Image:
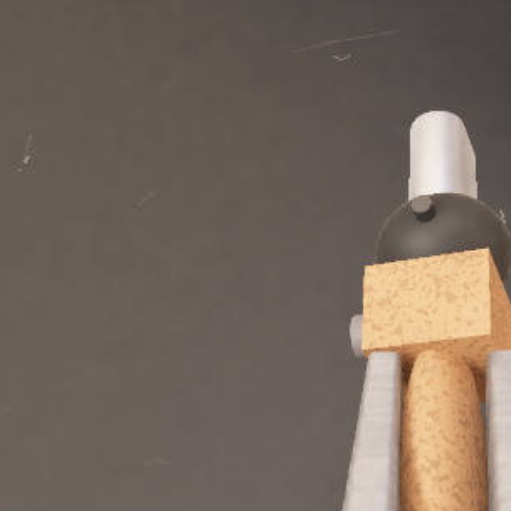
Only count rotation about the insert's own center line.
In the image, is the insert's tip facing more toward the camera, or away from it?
Away

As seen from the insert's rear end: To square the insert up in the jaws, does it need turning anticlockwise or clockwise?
Clockwise

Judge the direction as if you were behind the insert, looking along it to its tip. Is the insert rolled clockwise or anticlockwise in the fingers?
Anticlockwise

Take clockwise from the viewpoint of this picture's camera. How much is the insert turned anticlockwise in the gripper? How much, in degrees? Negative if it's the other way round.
+14
